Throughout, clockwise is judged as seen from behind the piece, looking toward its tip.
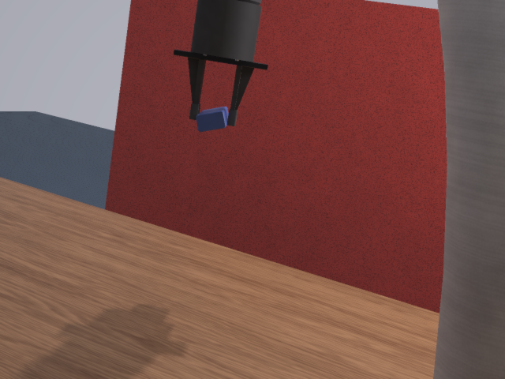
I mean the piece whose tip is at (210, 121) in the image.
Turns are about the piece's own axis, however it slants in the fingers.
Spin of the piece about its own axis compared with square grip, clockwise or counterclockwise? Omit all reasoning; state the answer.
clockwise

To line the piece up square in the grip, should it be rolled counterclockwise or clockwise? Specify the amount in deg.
counterclockwise, 19°
